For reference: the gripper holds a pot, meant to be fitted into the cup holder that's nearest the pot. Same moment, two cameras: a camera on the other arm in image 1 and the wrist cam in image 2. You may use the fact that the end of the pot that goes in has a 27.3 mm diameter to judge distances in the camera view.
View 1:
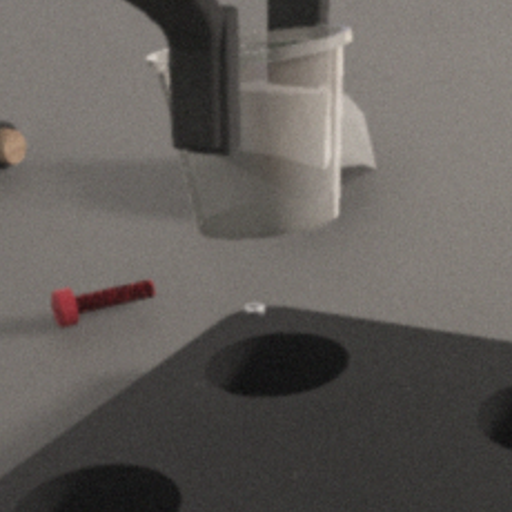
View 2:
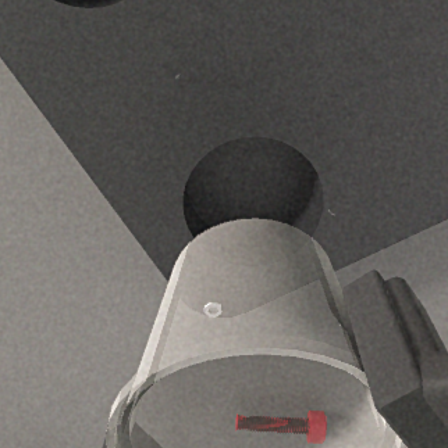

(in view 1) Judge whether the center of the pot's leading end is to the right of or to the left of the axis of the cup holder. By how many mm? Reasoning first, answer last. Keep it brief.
Leading end at (267, 220), cup holder at (276, 363)
Gap along the axis ≈ 29.6 mm
Pushed straight in, it lands at (280, 358)
Its miss has a component of 4.2 px to the right
Scale that way ≈ 4.89 px/mm
Offset = 4.2 / 4.89 = 0.9 mm
Final answer: Right, 0.9 mm

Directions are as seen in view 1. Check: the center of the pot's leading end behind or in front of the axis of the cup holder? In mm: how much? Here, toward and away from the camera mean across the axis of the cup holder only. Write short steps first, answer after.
View 1: leading end at (267, 220), cup holder at (276, 363)
View 2: leading end at (253, 287), cup holder at (253, 206)
Let g be the gap along the axis, d the offset away from view 1's camera, and s the offset to the right in view 1
s ≈ 0.9 mm
In view 1 it looks 27.5 mm out along the axis: 0.9 g + 0.44 d = 27.5
In view 2 it looks -1.8 mm across the axis (right is positive): -0.57 d - 0.82 s = -1.8
Solving: g = 29.6 mm, d = 1.9 mm
Final answer: Behind, 1.9 mm

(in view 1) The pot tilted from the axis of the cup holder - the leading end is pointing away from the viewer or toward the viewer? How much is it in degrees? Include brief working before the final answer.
Leading end at (267, 220)
30 mm back along its center line: (249, 58)
If it were straight, that would be at (253, 60)
The difference has a component of 4.1 px away from the viewer
At about 1.23 px/mm, that's 4.1 / 1.23 = 3.3 mm
Its back end leans asin(3.3 / 30) = 6° that way, so its leading end points toward the viewer
Final answer: Toward, 6 degrees

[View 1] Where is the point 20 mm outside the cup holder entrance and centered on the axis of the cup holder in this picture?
(267, 271)

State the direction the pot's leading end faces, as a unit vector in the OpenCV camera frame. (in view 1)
[0.14, 0.90, 0.42]

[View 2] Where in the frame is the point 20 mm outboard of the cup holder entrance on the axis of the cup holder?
(259, 252)

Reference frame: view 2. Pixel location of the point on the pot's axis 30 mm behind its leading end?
(257, 435)

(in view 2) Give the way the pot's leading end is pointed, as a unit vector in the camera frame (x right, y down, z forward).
[-0.01, -0.64, 0.77]

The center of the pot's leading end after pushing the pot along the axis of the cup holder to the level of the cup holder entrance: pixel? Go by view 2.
(245, 211)

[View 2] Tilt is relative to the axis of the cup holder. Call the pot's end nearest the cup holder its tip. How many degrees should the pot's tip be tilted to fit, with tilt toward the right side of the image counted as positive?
-3°

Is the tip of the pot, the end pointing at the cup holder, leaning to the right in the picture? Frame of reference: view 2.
Yes
